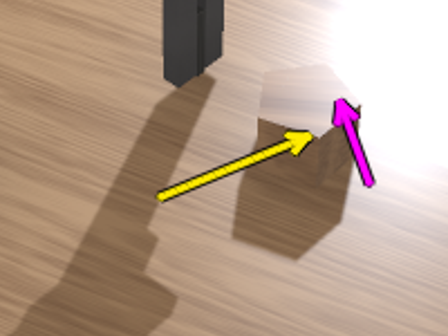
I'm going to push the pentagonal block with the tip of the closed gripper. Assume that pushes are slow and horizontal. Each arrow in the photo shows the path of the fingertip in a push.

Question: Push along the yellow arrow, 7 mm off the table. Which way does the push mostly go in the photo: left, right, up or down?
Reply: right

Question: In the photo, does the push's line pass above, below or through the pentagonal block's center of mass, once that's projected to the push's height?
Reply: Through it

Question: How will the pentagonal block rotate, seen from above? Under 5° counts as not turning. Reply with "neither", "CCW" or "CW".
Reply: neither
